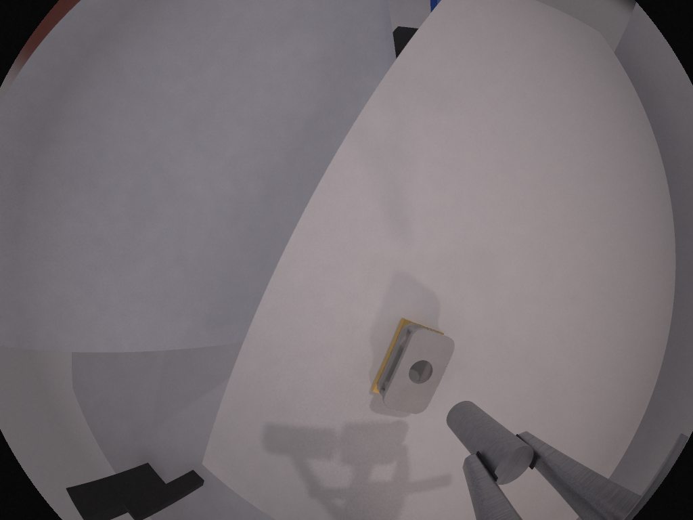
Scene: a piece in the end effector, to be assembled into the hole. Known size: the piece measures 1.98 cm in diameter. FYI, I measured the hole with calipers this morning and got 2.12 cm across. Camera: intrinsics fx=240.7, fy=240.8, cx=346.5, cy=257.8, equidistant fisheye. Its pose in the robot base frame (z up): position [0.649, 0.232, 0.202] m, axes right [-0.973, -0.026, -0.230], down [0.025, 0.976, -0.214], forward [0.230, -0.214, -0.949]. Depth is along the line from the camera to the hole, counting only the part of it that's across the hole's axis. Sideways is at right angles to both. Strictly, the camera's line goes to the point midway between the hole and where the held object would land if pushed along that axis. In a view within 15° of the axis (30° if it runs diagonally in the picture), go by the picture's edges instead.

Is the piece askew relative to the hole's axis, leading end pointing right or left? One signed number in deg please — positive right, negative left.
0
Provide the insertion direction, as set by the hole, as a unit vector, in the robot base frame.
[0.29, -0.11, -0.95]
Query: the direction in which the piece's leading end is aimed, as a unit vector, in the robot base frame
[0.21, -0.04, -0.98]
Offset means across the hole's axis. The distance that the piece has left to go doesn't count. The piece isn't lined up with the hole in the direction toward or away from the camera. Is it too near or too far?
Too far
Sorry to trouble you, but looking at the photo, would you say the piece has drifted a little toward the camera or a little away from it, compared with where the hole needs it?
away
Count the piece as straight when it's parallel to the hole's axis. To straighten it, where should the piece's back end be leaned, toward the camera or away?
It should be leaned away from the camera.
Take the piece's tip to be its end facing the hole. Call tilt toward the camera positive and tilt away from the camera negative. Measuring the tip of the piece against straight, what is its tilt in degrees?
-6°
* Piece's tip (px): x=462, y=415
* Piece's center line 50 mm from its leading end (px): x=507, y=459
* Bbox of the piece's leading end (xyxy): [446, 400, 476, 430]
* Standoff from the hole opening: 69.2 mm
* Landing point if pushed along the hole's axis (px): x=422, y=376
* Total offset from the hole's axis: 4.4 mm
